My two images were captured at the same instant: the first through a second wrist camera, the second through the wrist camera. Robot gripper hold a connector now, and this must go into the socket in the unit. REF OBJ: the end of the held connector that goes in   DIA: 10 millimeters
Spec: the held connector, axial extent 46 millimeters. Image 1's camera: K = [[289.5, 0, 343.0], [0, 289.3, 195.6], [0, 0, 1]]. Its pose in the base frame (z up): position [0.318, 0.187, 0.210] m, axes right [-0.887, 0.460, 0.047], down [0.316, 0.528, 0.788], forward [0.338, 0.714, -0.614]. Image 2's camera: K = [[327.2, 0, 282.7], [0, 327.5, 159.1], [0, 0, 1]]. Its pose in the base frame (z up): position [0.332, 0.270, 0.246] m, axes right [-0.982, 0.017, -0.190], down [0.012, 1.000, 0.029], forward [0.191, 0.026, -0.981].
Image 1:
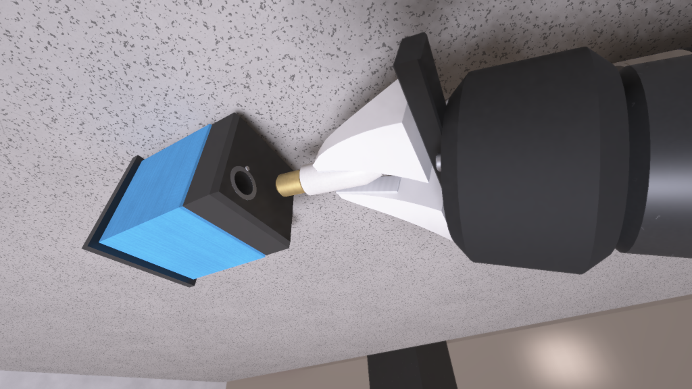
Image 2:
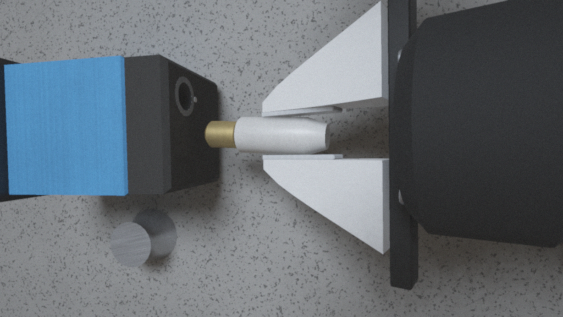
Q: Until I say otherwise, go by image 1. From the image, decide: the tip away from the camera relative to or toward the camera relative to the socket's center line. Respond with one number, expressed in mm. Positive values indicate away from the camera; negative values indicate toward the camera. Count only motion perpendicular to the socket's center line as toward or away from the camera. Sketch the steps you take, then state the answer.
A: Image 1: tip at (280, 185), socket at (244, 183)
Image 2: tip at (209, 134), socket at (185, 96)
Let g be the gap along the axis, d the offset away from image 1's camera, and s the offset downward in image 1
s ≈ 7.0 mm
In image 1 it looks 13.3 mm out along the axis: 0.8 g + 0.59 d - 0.02 s = 13.3
In image 2 it looks 14.6 mm across the axis (down is positive): 0.78 d + 0.63 s = 14.6
Solving: g = 7.2 mm, d = 13.1 mm
Final answer: 13.1

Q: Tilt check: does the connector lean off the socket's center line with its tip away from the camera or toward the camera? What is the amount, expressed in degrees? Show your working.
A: Tip at (280, 185)
30 mm back along its center line: (342, 172)
If it were straight, that would be at (341, 161)
The difference has a component of 1.8 px toward the camera
At about 0.78 px/mm, that's 1.8 / 0.78 = 2.3 mm
Its tail end leans asin(2.3 / 30) = 4° that way, so its tip points away from the camera
Final answer: Away, 4°

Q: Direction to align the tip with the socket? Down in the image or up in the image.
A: Up

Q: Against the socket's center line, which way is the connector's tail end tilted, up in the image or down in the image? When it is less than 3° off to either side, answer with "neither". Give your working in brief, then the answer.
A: Tip at (280, 185)
30 mm back along its center line: (342, 172)
If it were straight, that would be at (341, 161)
The difference has a component of 10.2 px down in the image
At about 2.51 px/mm, that's 10.2 / 2.51 = 4.1 mm
Its tail end leans asin(4.1 / 30) = 8° that way, so its tip points up in the image
Final answer: Down
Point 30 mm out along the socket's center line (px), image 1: (307, 155)
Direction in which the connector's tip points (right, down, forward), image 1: [-0.91, 0.17, 0.39]
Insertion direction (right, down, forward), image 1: [-0.89, 0.32, 0.34]
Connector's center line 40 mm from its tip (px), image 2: (311, 136)
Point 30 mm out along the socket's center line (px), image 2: (263, 92)
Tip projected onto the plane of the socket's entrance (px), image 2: (192, 134)
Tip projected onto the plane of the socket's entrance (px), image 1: (267, 191)
